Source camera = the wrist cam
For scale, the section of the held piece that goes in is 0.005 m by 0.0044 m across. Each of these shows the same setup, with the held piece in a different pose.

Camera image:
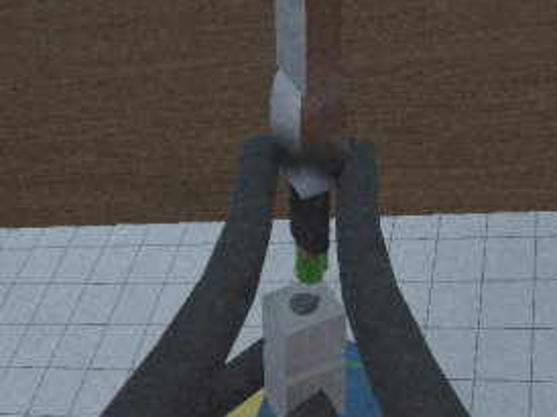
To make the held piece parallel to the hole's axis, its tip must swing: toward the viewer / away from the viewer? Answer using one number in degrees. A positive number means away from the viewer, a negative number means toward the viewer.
0.0

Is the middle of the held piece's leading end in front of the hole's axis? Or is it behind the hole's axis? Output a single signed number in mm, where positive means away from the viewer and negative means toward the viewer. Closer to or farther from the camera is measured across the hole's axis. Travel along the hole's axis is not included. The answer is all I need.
-2

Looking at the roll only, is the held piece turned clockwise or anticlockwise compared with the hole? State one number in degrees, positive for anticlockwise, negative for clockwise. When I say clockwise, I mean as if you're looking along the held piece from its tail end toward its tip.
-0.1
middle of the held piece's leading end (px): [309, 274]

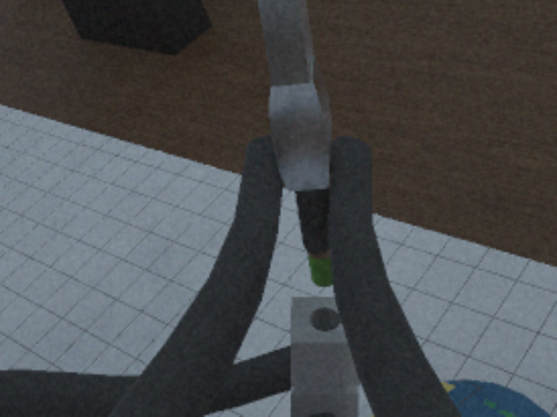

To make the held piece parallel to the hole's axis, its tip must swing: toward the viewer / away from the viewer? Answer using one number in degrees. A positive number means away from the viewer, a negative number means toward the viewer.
4.4

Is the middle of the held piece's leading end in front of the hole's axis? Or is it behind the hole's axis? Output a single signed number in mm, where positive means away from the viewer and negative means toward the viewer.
0

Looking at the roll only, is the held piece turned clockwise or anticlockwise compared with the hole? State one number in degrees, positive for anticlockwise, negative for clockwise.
-3.4
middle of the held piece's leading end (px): [325, 277]

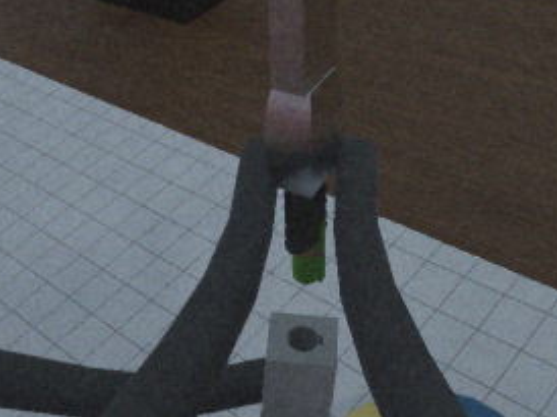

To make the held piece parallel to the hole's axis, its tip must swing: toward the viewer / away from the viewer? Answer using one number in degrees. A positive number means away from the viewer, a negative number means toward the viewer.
0.7

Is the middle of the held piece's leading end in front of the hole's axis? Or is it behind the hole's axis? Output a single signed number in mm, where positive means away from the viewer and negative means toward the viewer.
6

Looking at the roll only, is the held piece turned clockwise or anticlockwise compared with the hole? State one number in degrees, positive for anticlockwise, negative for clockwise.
-25.4
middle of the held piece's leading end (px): [306, 274]

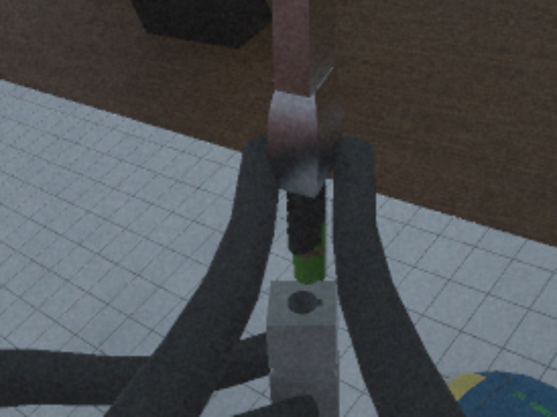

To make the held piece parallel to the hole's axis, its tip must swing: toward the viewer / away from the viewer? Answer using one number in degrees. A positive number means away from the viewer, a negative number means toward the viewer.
0.0

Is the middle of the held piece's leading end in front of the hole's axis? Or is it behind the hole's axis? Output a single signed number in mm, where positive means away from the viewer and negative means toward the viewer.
1

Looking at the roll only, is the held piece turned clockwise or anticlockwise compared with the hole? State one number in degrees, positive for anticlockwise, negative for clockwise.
-19.4
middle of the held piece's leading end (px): [307, 274]

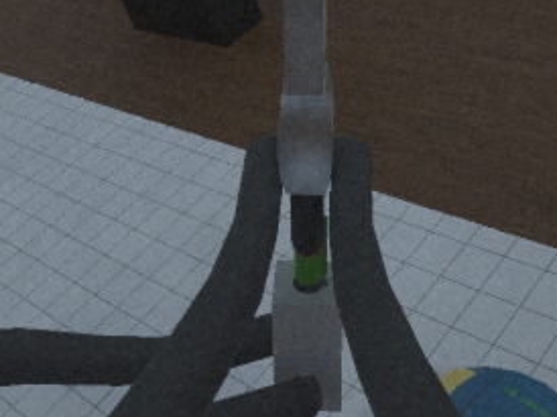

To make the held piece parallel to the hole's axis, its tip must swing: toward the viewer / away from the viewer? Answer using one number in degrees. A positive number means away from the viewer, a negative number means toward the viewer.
0.0

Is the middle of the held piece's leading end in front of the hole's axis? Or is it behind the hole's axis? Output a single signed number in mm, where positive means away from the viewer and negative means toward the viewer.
0

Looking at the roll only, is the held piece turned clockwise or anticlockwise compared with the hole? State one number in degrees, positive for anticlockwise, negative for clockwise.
0.0
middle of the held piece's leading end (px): [308, 274]
